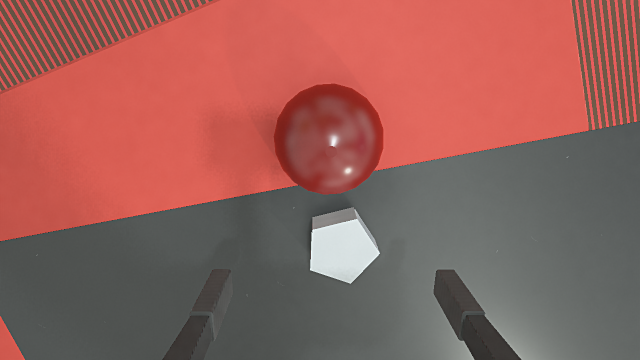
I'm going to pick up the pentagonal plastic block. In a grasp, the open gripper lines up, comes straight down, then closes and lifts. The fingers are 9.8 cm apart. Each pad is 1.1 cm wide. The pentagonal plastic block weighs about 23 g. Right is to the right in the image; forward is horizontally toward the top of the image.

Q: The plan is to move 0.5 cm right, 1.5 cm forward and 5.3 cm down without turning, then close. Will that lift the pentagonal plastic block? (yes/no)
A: no

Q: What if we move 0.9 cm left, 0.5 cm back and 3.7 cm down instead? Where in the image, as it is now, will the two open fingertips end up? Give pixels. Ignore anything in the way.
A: (232, 253) and (397, 253)

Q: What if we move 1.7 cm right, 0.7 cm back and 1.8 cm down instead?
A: (271, 273) and (452, 273)
